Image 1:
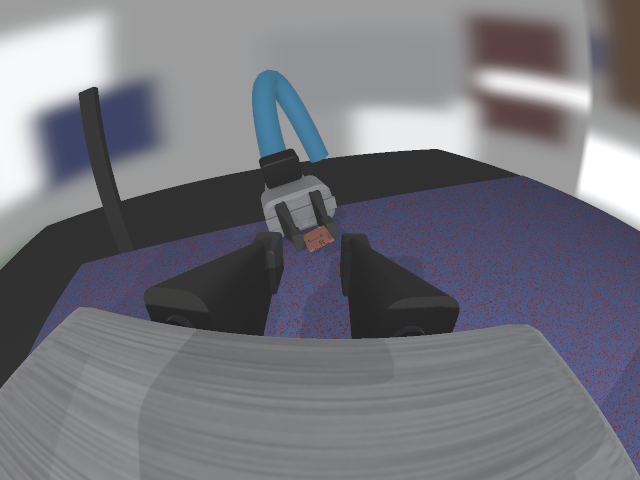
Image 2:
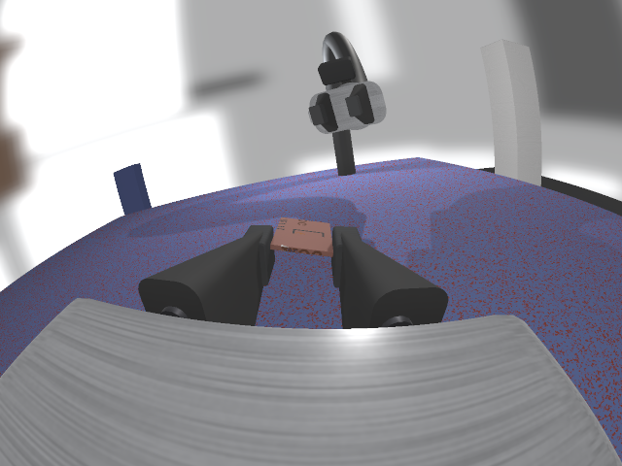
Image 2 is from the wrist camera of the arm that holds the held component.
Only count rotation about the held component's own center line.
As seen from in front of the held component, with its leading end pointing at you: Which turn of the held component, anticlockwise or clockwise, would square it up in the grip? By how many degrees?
clockwise, 7 degrees
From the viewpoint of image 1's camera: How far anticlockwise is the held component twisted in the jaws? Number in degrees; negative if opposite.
+7
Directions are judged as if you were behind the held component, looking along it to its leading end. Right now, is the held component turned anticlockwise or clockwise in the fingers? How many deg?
clockwise, 7 degrees
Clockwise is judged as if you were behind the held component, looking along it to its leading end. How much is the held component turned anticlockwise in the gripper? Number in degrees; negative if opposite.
-7
